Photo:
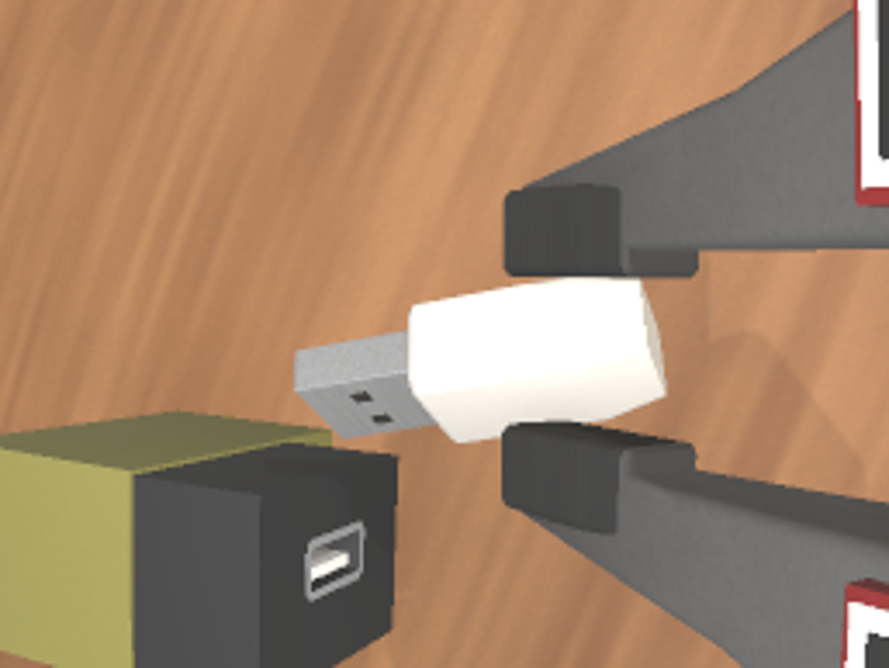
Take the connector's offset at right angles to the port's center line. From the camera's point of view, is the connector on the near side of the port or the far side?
The near side.
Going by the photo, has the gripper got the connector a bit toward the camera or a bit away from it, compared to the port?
A bit toward the camera, 16.3 mm.
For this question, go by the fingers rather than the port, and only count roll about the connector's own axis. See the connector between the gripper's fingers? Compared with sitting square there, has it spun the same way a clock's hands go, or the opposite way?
It has spun the same way as a clock's hands, by 30°.
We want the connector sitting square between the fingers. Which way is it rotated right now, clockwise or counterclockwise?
Right now it's rotated clockwise, by 30°.
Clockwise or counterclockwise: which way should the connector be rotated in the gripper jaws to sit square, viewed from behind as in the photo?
Counterclockwise
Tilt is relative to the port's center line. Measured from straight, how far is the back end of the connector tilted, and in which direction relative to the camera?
3°, away from the camera
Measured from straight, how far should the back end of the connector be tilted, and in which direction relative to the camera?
3°, toward the camera
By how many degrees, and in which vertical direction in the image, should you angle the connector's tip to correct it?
15° up
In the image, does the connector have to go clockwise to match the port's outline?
No.
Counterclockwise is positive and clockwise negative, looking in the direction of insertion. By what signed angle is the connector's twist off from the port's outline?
-28°
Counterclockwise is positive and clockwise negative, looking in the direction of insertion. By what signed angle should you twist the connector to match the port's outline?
+28°
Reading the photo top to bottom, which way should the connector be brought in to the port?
Toward the bottom
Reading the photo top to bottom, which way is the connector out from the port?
Toward the top
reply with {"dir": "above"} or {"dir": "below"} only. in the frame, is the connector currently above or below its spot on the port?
{"dir": "above"}
